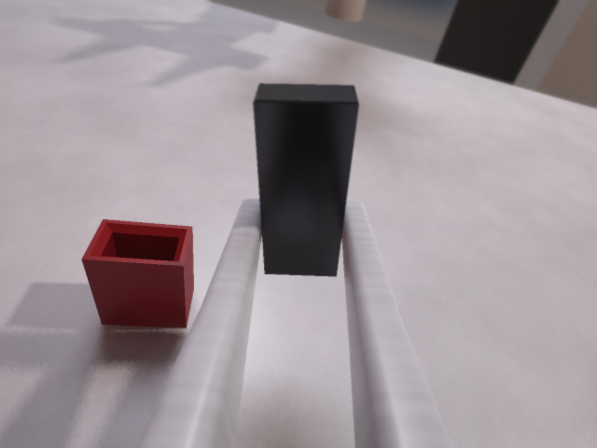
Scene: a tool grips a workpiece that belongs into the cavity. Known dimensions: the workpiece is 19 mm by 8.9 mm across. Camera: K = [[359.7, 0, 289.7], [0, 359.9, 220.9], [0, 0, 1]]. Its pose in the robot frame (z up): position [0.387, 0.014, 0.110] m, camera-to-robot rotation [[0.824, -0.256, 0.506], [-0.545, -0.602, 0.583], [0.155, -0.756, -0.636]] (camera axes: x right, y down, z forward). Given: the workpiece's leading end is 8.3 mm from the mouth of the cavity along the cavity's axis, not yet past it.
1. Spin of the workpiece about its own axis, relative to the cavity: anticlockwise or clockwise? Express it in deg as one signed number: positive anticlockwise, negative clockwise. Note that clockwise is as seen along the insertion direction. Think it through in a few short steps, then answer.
Across its bottom, its midline runs from x=266, y=262 to x=335, y=265
Matched to the cavity, that would run from x=265, y=265 to x=335, y=262
So it's rolled about 6° clockwise
Final answer: -6
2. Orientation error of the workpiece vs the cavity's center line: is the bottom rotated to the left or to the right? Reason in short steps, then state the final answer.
Bottom at x=300, y=263
30 mm back along its center line: x=303, y=170
If it were straight, that would be at x=324, y=171
The difference has a component of 20.4 px to the left
At about 4.42 px/mm, that's 20.4 / 4.42 = 4.6 mm
Its top leans asin(4.6 / 30) = 9° that way, so its bottom points to the right
Final answer: right
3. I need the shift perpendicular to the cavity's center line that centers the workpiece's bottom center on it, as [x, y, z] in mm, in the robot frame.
[-33.0, 33.8, 0.0]
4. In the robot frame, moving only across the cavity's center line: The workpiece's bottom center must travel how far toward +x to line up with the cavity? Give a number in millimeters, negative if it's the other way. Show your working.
Move to the right ≈ -44.6 mm, along [0.90, -0.44, 0.00]
Move away from the viewer ≈ 15.6 mm, along [0.44, 0.90, 0.00]
x: -44.6 × 0.9 + 15.6 × 0.44 = -33.3 mm
Final answer: -33.3
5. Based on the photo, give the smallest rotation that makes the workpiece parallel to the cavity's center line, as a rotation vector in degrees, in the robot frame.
[4, 8, 0]
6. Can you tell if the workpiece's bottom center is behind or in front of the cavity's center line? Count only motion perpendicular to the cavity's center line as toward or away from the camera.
in front
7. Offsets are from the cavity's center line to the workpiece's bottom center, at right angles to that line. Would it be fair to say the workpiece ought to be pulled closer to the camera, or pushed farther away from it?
pushed
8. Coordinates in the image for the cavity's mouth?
x=141, y=241
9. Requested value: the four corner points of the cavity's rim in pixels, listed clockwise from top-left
x=111, y=227, x=179, y=232, x=173, y=256, x=99, y=251
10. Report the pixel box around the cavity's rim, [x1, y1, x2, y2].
[99, 227, 179, 256]
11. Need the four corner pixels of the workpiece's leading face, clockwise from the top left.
x=267, y=251, x=334, y=253, x=336, y=277, x=264, y=275
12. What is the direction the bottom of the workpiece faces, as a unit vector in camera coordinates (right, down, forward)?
[0.00, 0.76, 0.65]
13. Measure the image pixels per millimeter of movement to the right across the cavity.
3.6
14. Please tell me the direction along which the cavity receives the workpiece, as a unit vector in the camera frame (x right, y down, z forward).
[-0.16, 0.76, 0.64]
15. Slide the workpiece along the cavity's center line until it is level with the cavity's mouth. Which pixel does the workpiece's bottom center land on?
x=295, y=283
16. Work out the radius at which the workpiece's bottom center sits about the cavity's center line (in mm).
47.3 mm
